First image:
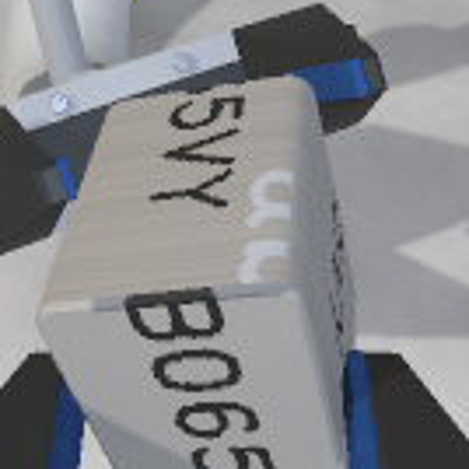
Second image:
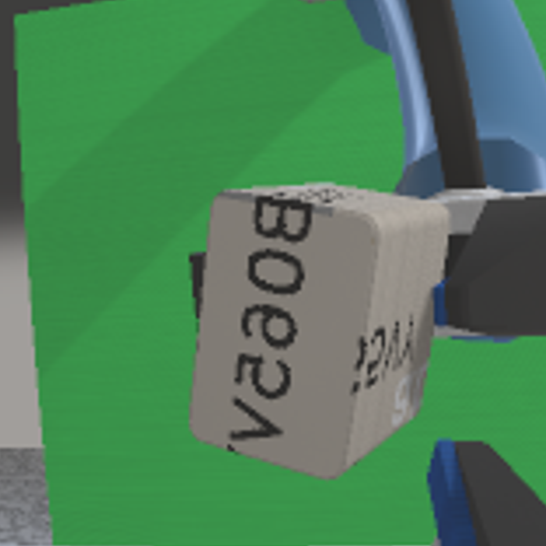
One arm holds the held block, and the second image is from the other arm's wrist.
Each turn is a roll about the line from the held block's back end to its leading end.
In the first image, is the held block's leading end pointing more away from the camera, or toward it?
away
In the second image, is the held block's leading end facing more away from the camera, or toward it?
toward
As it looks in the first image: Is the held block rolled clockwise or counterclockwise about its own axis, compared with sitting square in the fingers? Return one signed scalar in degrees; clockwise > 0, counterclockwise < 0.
-14
